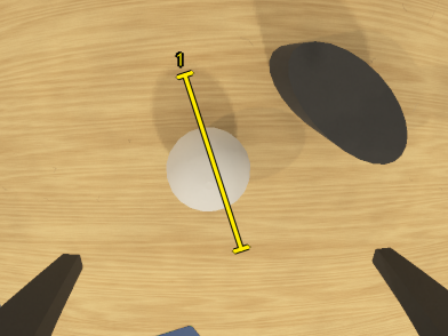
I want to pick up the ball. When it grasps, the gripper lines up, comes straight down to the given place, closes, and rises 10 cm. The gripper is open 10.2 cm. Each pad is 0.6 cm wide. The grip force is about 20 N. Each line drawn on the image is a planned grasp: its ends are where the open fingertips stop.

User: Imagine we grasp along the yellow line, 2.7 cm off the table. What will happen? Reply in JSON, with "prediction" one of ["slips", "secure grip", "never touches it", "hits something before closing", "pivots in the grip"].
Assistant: {"prediction": "secure grip"}
